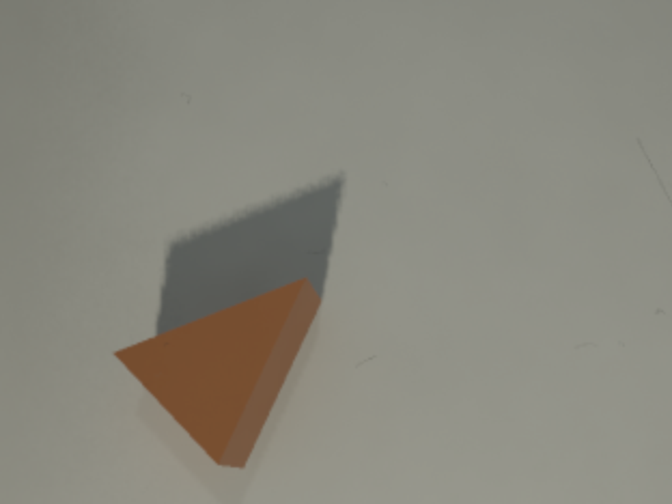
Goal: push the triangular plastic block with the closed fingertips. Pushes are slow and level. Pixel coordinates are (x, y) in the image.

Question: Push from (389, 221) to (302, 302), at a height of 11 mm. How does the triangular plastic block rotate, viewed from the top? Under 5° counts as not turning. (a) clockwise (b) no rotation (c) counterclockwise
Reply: b
